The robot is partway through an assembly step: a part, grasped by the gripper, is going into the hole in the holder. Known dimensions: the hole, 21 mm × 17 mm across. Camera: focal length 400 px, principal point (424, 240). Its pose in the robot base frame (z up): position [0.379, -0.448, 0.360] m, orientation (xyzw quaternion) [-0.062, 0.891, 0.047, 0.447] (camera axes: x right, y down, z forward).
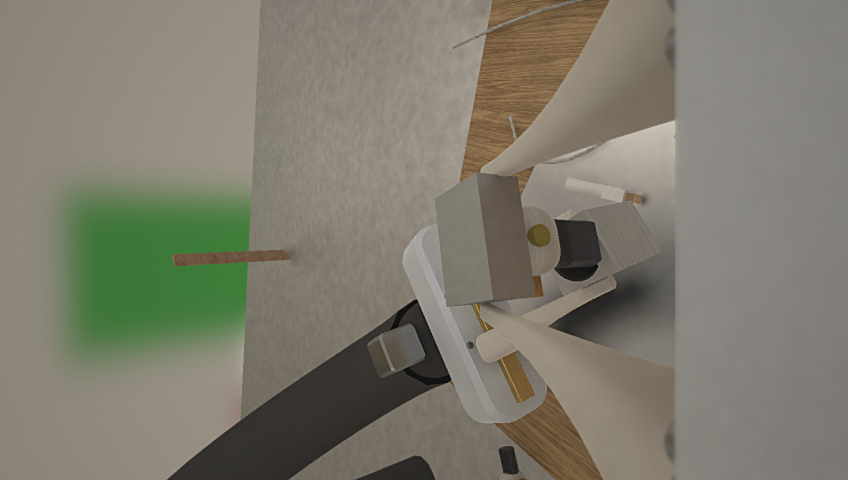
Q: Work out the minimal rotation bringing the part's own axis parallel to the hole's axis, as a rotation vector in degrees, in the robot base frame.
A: [-7, -13, 1]
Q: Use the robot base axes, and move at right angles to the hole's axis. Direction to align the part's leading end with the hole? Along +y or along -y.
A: +y
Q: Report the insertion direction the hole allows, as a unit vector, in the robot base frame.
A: [0.08, -0.11, -0.99]
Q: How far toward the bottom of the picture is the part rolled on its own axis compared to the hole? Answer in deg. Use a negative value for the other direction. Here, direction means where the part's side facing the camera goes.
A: +14
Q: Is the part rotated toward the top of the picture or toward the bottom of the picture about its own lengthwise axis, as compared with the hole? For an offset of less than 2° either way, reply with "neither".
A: Down
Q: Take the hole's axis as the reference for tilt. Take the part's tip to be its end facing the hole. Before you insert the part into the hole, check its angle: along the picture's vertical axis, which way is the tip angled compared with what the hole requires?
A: Down
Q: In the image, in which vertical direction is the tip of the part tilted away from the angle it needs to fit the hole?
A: Down
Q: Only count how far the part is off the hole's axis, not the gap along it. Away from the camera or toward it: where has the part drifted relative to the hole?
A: Toward it
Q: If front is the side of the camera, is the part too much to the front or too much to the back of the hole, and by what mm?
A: Too much to the front, 9.3 mm.
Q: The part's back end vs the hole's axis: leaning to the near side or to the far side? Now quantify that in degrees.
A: Far side, 8°
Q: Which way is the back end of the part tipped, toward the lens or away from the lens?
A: Away from the lens
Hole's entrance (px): (572, 254)
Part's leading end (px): (587, 243)
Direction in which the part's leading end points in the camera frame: [0.88, 0.01, 0.48]
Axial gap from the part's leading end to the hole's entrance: 2.4 mm
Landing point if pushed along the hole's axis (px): (590, 243)
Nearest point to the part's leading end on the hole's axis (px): (569, 255)
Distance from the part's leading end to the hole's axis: 9.6 mm
